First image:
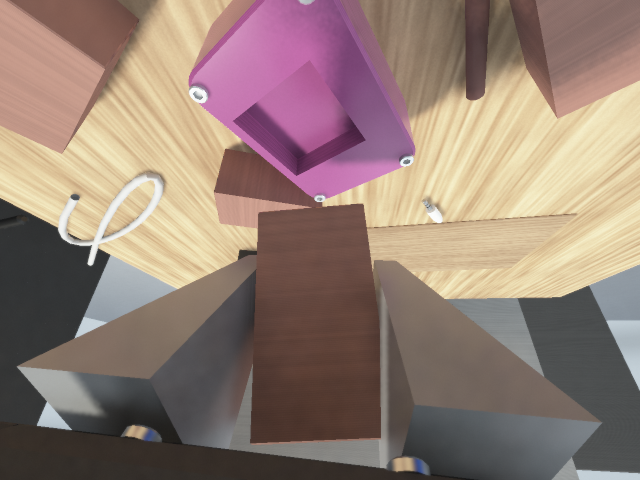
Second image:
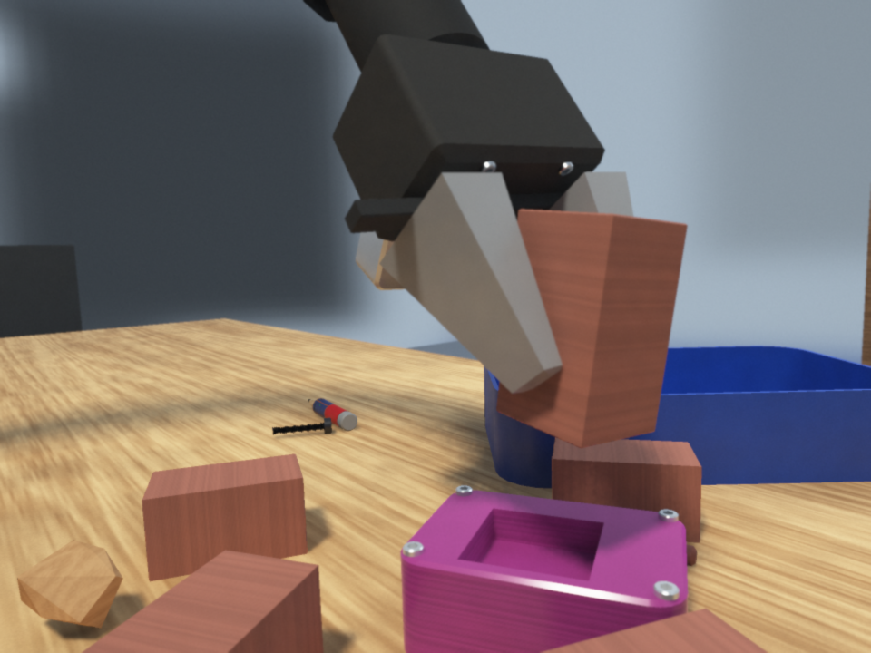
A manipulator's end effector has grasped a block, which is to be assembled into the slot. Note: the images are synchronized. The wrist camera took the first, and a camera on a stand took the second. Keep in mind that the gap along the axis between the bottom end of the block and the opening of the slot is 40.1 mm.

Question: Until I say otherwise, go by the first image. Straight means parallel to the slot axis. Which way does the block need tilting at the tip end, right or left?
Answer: Right
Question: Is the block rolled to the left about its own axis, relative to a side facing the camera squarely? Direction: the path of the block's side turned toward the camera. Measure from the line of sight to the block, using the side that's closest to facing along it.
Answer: yes
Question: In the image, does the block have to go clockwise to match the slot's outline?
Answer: No.
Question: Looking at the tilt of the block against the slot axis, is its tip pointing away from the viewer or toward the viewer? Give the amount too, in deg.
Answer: 6° toward
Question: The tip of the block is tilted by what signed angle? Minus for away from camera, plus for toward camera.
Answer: +6°
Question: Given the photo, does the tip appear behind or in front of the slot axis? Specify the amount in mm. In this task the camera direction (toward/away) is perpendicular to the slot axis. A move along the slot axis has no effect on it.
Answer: 10.4 mm behind
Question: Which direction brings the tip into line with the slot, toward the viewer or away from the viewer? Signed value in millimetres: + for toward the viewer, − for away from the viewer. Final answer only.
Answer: 10.4
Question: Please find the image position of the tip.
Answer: x=315, y=228
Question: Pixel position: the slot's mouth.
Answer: x=301, y=131
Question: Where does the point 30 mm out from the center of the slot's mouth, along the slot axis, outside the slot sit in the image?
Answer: x=297, y=188
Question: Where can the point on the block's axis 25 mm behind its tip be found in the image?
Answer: x=318, y=295
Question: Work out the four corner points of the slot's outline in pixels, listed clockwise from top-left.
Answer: x=232, y=121, x=309, y=59, x=365, y=140, x=296, y=176
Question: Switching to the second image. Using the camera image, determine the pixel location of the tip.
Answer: x=573, y=421
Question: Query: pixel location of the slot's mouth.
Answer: x=534, y=539
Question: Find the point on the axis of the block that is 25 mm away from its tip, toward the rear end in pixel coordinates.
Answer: x=584, y=341
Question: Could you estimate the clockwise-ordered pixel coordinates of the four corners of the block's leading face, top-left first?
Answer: x=498, y=411, x=568, y=401, x=652, y=432, x=580, y=448
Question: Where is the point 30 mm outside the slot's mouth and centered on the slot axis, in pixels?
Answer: x=533, y=449
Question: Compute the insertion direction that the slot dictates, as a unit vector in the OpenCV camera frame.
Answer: [0.03, 0.99, 0.12]
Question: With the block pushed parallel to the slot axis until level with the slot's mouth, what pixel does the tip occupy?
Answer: x=574, y=547
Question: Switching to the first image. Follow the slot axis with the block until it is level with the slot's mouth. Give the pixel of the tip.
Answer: x=317, y=151
